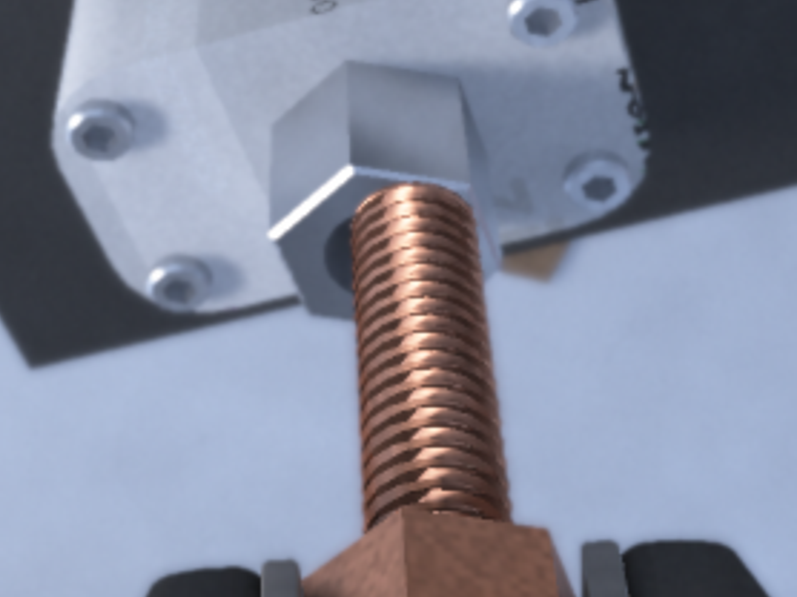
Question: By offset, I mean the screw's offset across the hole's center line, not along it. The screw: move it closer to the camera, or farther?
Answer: Farther

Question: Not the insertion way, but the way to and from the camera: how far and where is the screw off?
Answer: 8.0 mm too close to the camera

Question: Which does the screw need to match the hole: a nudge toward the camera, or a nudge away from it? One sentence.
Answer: It needs a nudge away from the camera.

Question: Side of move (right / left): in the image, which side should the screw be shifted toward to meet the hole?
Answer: Left

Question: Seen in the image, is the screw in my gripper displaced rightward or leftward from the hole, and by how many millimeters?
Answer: Rightward, 2.2 mm

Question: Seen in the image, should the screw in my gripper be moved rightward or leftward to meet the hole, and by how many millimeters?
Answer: Leftward, 2.2 mm
